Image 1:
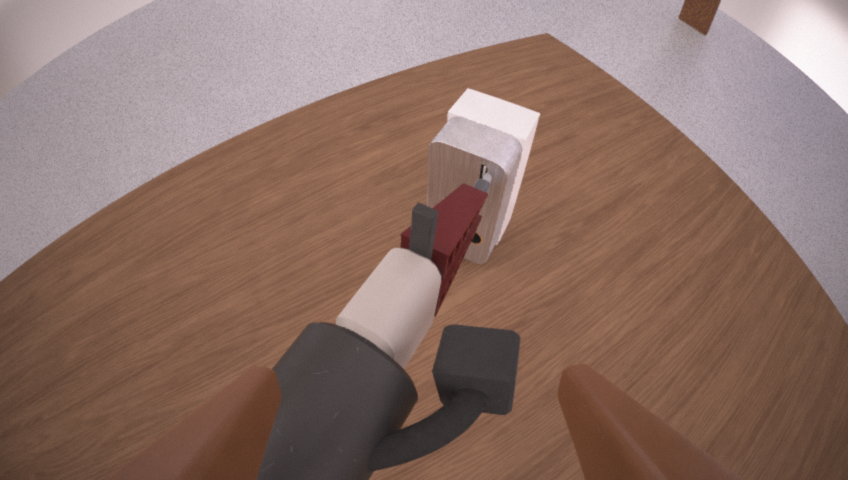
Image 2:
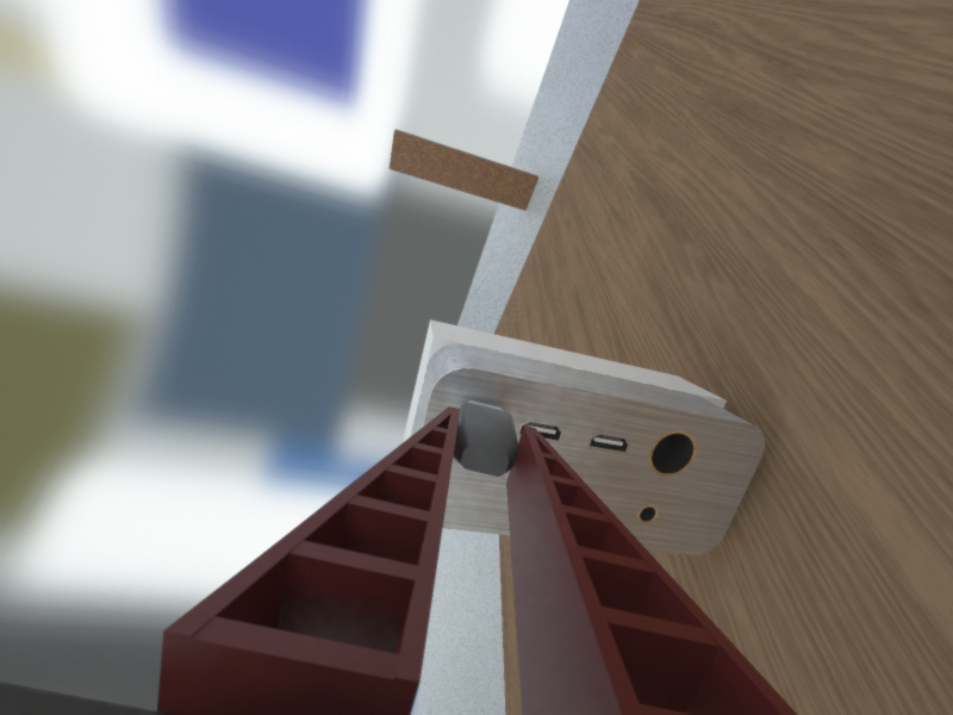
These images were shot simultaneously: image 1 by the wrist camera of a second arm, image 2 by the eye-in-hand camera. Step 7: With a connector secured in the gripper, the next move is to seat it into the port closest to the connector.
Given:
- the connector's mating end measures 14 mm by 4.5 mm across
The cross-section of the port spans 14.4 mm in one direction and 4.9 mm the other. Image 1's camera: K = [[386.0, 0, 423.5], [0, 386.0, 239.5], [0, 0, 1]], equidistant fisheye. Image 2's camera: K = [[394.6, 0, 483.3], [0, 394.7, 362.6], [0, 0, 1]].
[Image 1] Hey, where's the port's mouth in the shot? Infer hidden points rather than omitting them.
(483, 172)
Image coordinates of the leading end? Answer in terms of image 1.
(487, 181)
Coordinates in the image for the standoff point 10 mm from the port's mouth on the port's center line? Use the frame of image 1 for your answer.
(477, 182)
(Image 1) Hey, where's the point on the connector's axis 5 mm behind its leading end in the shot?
(484, 185)
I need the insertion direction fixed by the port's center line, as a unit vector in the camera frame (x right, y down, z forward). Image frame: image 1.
[0.48, -0.74, 0.48]
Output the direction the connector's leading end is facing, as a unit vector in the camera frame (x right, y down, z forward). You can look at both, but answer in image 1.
[0.47, -0.64, 0.61]
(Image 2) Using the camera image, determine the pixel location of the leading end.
(484, 410)
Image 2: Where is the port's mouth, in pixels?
(466, 417)
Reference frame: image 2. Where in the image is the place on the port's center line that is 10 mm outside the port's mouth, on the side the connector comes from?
(470, 431)
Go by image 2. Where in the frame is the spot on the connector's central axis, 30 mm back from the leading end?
(484, 453)
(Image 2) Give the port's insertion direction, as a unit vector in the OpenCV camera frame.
[-0.16, -0.28, 0.95]
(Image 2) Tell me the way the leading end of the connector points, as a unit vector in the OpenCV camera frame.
[0.00, -0.24, 0.97]
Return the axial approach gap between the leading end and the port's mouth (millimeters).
2.4 mm
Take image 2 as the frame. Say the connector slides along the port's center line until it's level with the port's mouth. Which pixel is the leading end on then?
(483, 407)
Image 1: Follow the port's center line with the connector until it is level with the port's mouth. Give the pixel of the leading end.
(488, 179)
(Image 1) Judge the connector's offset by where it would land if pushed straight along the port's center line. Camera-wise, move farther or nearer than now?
Nearer
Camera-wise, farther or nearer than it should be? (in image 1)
Farther
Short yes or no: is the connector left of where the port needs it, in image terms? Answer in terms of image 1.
No
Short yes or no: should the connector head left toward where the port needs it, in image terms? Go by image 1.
Yes
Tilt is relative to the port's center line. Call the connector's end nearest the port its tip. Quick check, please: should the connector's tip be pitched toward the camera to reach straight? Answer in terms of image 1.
Yes
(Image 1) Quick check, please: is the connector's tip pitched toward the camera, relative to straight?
No
